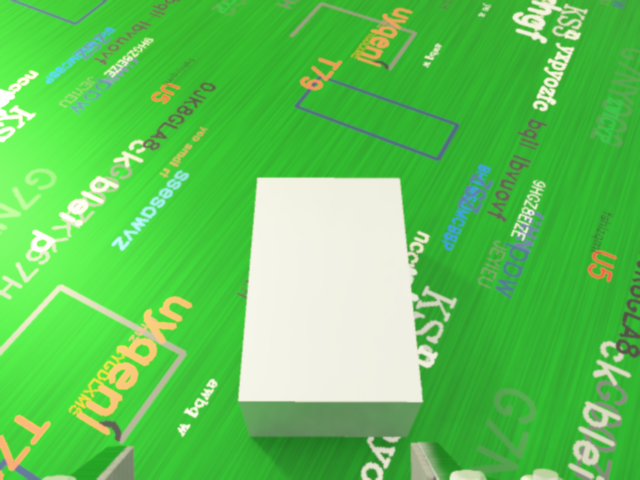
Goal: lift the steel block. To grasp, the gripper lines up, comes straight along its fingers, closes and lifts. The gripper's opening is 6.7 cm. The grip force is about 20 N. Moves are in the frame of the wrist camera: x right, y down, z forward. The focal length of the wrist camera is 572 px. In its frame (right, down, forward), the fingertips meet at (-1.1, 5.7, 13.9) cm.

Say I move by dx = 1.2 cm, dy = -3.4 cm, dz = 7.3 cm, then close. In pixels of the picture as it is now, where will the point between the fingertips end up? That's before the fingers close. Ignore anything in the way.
(322, 301)

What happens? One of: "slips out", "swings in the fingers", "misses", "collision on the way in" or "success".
success

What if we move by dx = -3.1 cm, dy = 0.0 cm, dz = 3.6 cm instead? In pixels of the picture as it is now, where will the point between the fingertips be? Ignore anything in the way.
(181, 425)

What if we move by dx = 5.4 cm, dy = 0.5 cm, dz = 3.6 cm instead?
(459, 440)
